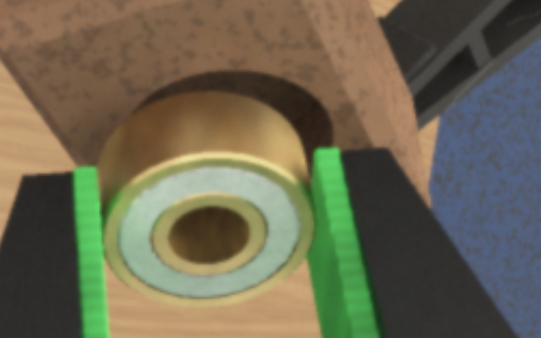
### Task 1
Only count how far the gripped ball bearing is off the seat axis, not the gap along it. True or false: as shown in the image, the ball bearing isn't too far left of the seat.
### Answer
False
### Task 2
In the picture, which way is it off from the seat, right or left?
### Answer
left
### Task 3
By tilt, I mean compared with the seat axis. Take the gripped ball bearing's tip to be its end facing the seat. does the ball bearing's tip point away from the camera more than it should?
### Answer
yes
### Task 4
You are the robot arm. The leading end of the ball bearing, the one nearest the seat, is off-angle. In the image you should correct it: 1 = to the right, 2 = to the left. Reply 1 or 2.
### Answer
1
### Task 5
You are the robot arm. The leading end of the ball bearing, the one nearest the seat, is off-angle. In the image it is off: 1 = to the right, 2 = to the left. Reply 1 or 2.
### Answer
2
